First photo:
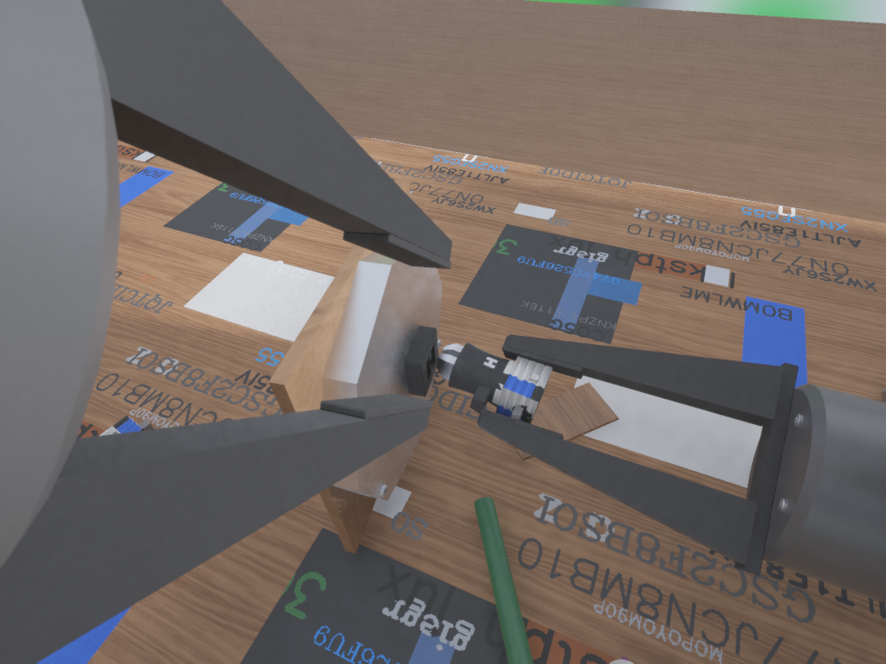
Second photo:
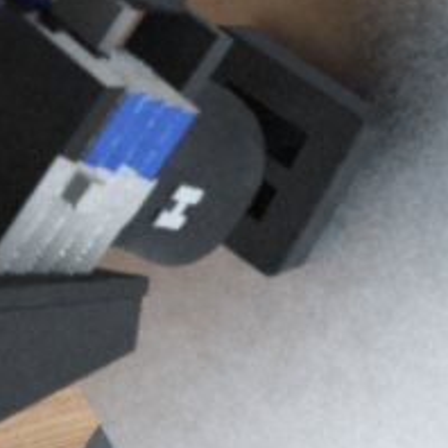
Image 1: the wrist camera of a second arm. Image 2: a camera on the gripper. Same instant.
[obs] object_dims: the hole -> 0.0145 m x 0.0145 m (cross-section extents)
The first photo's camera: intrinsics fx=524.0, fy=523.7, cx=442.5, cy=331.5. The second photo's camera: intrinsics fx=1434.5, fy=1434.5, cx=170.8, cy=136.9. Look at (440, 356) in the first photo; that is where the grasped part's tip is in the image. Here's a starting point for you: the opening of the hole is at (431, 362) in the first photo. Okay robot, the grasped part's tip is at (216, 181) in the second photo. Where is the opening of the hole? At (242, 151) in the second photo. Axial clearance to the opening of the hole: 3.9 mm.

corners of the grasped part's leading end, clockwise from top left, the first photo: (444, 346), (443, 356), (436, 367), (437, 357)
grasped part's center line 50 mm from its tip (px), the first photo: (532, 394)
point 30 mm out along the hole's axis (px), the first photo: (488, 372)
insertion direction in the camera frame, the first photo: [-0.96, -0.15, 0.21]
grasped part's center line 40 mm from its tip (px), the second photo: (56, 138)
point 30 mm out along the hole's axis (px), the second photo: (135, 170)
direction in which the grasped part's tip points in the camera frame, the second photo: [0.48, 0.15, 0.86]
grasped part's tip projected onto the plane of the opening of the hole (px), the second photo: (229, 179)
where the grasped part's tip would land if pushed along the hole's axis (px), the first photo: (433, 355)

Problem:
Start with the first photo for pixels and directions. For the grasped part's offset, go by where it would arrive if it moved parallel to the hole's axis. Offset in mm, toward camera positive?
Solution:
-2.7 mm

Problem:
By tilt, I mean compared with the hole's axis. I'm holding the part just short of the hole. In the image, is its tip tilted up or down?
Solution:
Up

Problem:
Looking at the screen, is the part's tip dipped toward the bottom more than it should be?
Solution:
No

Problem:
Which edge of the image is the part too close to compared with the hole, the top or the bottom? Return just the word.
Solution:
top

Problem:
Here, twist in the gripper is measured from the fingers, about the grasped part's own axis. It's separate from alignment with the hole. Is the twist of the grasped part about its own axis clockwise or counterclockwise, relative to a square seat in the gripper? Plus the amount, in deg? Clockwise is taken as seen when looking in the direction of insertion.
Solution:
clockwise, 28°
